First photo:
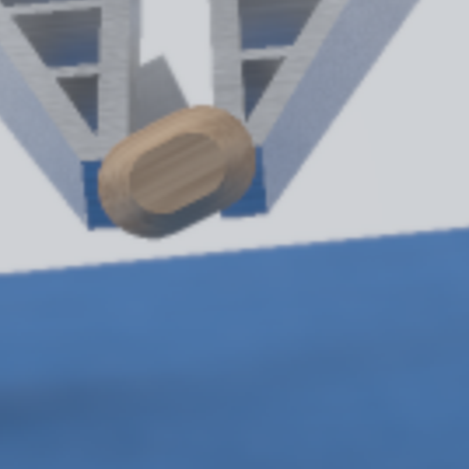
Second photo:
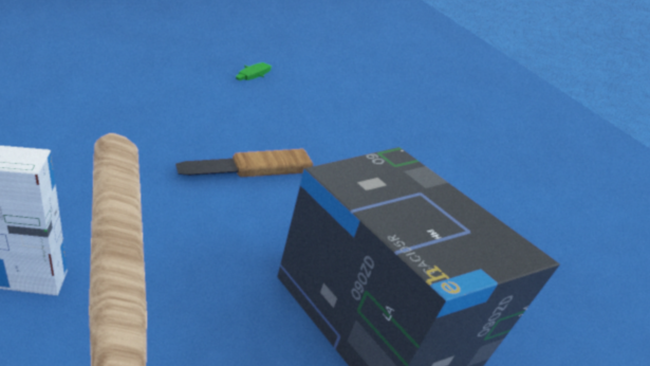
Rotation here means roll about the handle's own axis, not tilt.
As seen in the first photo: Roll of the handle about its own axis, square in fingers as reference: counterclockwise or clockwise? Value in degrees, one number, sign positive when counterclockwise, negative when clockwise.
22
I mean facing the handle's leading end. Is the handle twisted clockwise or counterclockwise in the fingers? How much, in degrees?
counterclockwise, 22 degrees
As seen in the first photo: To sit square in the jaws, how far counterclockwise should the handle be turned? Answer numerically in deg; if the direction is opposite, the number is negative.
-22
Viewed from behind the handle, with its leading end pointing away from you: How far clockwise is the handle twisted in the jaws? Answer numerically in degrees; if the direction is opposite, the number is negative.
22
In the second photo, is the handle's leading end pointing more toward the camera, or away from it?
away
